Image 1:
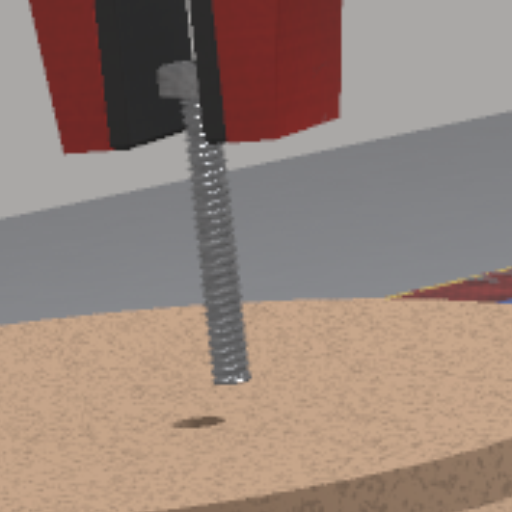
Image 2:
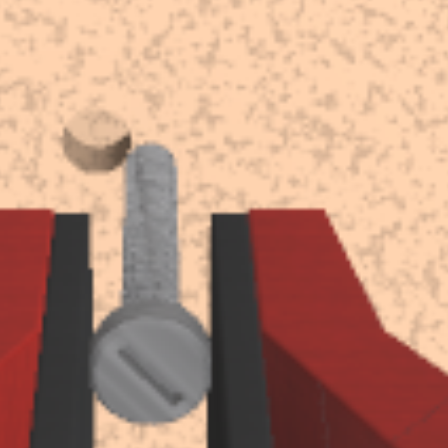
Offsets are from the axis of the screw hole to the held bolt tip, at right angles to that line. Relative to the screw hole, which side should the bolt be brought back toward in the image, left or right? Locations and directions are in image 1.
Left

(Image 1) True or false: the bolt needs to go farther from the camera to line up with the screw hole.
True

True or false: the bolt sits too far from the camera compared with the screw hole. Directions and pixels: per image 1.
False

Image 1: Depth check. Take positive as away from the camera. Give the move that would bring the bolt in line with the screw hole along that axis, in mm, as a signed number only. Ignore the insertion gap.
+2.0
